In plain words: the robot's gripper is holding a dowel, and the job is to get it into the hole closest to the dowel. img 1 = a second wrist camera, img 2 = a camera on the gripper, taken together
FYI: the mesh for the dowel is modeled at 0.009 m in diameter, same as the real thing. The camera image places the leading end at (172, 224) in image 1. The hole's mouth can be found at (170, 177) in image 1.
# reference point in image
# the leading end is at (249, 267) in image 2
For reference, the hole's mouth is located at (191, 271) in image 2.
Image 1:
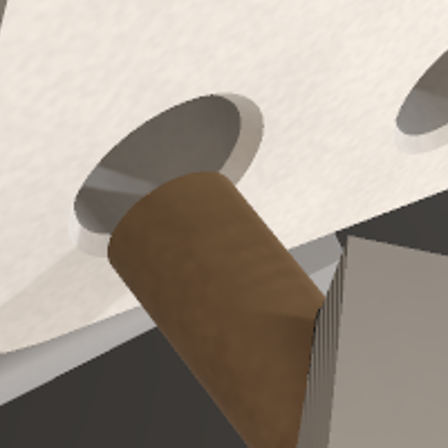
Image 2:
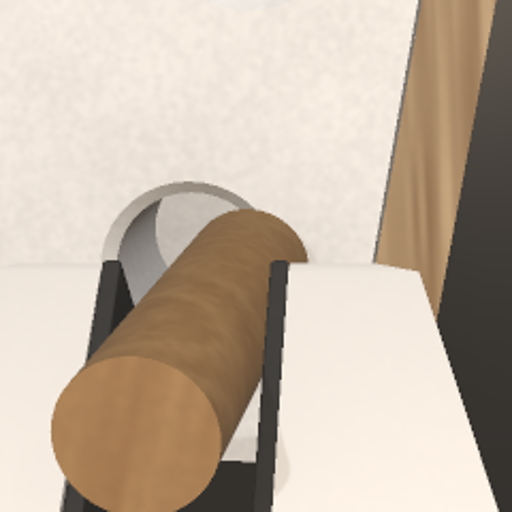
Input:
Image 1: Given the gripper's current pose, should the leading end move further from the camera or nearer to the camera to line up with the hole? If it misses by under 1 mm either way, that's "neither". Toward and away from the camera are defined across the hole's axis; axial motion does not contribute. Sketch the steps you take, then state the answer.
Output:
Image 1: leading end at (172, 224), hole at (170, 177)
Image 2: leading end at (249, 267), hole at (191, 271)
Let g be the gap along the axis, d the offset away from image 1's camera, and s the offset to the right in image 1
s ≈ -1.7 mm
In image 1 it looks 2.3 mm out along the axis: 0.88 g + 0.48 d + 0.01 s = 2.3
In image 2 it looks -2.8 mm out along the axis: 0.29 g - 0.87 d - 0.39 s = -2.8
Solving: g = 0.4 mm, d = 4.1 mm
=> nearer
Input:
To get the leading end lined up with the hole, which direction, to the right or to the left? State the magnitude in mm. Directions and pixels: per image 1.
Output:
right, 1.7 mm
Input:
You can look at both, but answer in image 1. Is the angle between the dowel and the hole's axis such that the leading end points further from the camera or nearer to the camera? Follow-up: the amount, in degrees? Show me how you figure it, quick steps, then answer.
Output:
If it were straight, the dowel would be seen about 63° from end-on
It's seen about 59° from end-on
Its tail end leans 63 - 59 = 4° nearer to the camera, so its leading end points further from the camera
=> further, 4°
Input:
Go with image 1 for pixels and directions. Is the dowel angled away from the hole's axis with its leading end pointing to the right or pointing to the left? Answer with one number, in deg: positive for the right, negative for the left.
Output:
1
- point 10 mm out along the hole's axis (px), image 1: (269, 295)
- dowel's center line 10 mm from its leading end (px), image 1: (262, 338)
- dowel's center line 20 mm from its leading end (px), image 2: (186, 361)
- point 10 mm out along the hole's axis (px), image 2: (164, 306)
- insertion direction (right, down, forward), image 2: [0.01, -0.17, 0.98]
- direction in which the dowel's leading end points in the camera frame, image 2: [0.06, -0.23, 0.97]
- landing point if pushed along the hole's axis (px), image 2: (250, 266)
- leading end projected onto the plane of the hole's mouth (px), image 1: (168, 218)
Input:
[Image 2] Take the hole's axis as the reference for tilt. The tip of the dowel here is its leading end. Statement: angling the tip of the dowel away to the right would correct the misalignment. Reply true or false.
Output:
false
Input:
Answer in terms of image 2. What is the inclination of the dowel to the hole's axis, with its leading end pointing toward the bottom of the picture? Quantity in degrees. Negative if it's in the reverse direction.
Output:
-3
